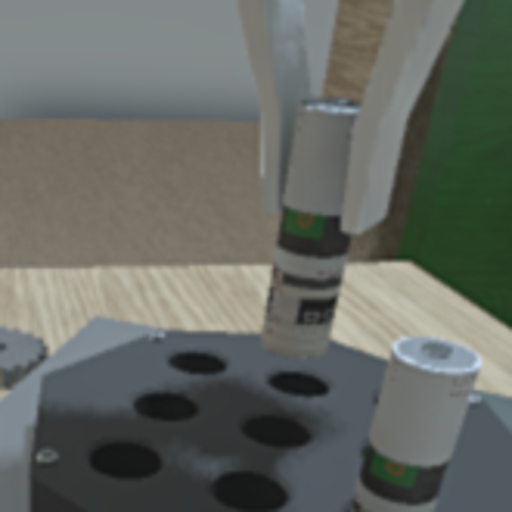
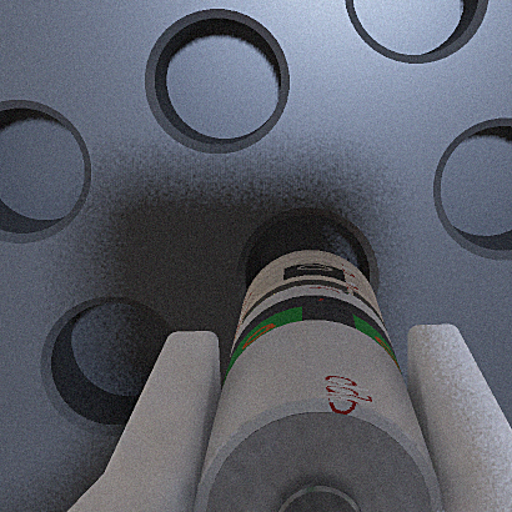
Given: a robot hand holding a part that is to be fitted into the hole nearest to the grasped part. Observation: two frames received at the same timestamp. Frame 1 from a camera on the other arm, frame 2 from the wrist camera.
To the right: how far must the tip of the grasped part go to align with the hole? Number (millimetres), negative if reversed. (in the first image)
-0.3

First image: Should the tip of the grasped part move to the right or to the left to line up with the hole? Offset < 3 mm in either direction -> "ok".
ok

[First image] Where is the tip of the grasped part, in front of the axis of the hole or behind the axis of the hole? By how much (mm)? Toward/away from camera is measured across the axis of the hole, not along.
behind, 0.2 mm

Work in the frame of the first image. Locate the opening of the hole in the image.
[277, 428]

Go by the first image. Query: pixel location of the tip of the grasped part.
[293, 345]

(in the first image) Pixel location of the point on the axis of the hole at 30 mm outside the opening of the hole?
[292, 345]

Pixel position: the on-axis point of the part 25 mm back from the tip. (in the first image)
[308, 268]

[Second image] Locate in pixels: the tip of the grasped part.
[310, 317]

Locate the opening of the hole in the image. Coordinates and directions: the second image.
[307, 278]

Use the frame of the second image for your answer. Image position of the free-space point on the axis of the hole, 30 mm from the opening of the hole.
[309, 319]

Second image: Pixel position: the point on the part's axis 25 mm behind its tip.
[312, 365]

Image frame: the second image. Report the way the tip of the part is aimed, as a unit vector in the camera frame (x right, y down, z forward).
[-0.01, -0.06, 1.00]

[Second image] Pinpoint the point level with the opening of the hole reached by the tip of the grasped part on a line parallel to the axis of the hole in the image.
[308, 276]

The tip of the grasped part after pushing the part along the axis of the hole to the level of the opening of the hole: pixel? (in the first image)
[278, 428]
